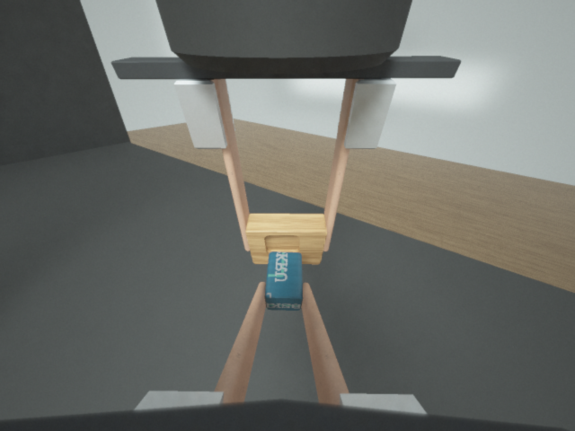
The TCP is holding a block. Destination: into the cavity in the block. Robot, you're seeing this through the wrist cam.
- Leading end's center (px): [285, 259]
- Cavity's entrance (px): [282, 245]
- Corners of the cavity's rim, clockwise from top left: [263, 235], [300, 235], [299, 255], [266, 254]
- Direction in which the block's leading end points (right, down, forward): [0.02, -0.73, 0.68]
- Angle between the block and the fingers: 49°
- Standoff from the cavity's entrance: 1.1 cm
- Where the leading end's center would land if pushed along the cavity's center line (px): [285, 245]

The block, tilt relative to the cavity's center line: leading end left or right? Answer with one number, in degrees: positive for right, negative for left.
1

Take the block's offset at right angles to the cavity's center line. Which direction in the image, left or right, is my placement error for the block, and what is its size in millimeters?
Right, 2 mm

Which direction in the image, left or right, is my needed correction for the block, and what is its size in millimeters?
Left, 2 mm

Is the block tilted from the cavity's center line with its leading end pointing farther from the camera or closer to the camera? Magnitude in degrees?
0°

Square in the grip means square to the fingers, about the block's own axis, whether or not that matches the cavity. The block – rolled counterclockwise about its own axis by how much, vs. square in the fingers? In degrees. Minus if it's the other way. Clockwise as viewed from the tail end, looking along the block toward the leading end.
0

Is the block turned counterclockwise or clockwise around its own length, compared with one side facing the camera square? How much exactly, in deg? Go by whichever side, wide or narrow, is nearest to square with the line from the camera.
0°
